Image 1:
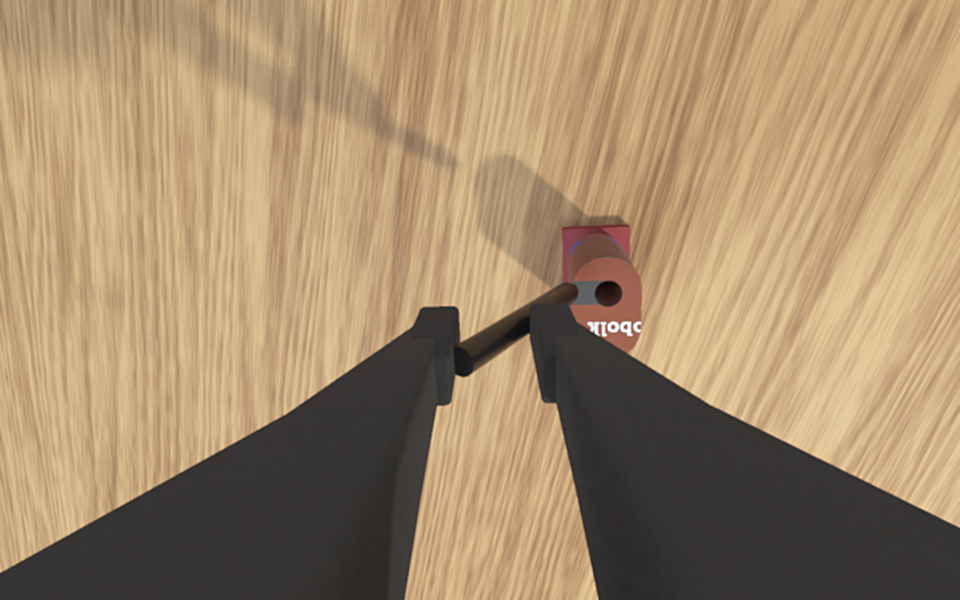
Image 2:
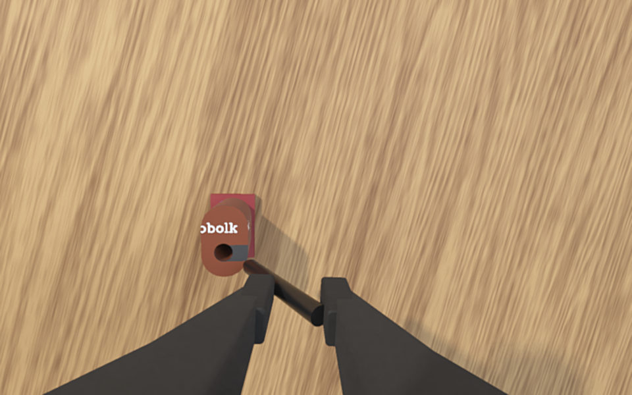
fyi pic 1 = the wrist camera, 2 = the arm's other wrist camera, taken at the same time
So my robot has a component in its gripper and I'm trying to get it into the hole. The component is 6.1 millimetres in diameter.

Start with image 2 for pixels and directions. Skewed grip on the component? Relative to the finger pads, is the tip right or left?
Left

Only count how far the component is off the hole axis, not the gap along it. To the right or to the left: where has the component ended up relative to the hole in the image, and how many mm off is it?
To the right, 11 mm

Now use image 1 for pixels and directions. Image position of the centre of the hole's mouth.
[608, 293]

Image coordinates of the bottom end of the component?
[572, 289]

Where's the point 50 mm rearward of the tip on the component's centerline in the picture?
[468, 356]

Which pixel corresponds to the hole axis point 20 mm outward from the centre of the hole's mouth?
[617, 317]

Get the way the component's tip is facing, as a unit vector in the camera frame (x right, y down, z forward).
[0.54, -0.27, 0.80]

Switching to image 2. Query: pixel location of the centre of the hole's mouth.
[223, 252]

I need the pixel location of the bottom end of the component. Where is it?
[246, 264]

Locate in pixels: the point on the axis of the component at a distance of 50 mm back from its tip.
[314, 311]

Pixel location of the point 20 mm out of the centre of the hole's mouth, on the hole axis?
[216, 266]

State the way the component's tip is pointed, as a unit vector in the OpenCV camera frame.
[-0.55, -0.10, 0.83]

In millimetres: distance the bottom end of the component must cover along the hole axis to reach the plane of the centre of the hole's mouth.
7 mm

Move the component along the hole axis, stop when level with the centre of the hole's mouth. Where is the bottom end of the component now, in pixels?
[247, 259]

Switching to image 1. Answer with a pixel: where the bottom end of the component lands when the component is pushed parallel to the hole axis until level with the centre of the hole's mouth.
[571, 283]
